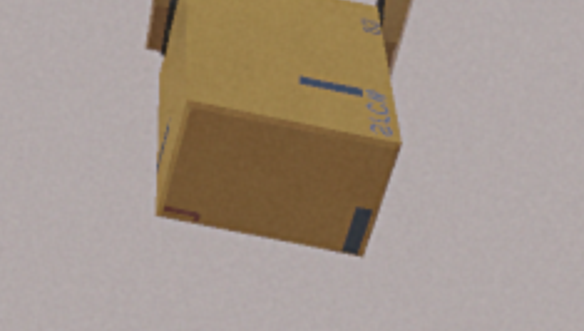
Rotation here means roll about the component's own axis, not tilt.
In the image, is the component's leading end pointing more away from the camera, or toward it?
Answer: toward

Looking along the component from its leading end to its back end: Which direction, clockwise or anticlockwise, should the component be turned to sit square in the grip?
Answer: anticlockwise

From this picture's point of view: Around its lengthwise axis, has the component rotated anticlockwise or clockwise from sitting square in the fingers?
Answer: clockwise
